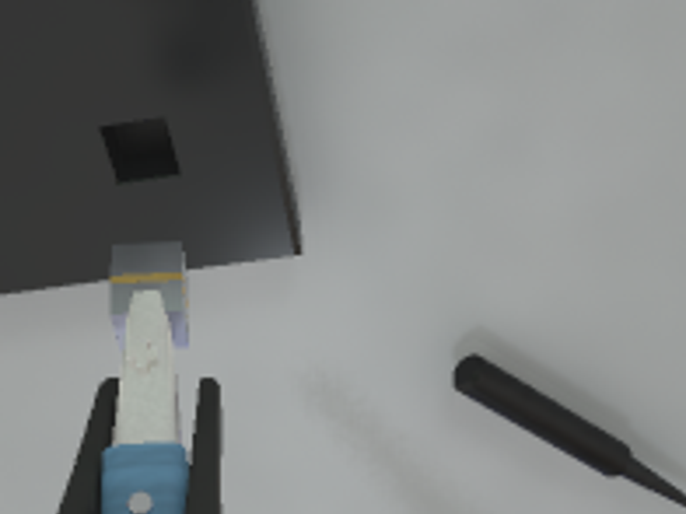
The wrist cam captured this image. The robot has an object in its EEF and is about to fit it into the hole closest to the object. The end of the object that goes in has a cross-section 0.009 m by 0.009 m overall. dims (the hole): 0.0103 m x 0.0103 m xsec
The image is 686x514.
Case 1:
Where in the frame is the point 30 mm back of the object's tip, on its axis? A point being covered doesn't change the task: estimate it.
(150, 467)

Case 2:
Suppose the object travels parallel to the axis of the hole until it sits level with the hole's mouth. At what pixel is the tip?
(169, 146)

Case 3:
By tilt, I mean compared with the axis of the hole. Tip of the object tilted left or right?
Left

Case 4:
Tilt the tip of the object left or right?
Right

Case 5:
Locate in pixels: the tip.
(150, 261)

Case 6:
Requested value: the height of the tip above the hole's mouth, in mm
29 mm

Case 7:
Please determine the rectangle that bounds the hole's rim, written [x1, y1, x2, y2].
[98, 118, 180, 183]

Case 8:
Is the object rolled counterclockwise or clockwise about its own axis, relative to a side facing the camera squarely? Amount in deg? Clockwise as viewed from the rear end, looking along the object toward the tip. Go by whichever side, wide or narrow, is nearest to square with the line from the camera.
counterclockwise, 6.3 deg

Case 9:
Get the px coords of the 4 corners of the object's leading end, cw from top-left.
(113, 244), (179, 240), (185, 277), (122, 281)

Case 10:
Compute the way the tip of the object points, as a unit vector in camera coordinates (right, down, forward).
[-0.08, -0.85, 0.53]

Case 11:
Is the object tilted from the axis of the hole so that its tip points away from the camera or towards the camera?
towards

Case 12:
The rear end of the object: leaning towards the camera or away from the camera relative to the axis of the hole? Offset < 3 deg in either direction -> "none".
away

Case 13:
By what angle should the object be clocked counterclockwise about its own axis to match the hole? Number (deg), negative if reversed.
9.3

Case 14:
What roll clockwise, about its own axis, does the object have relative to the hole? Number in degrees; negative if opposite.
9.3

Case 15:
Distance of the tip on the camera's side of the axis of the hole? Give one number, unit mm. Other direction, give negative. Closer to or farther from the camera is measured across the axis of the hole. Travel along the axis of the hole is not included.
2

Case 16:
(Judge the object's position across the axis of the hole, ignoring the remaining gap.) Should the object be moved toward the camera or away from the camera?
away from the camera

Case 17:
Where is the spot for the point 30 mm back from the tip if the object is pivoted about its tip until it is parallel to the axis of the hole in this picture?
(123, 428)

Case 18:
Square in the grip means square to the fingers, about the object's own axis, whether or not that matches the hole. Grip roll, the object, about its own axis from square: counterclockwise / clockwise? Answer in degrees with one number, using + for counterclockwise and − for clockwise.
-0.7
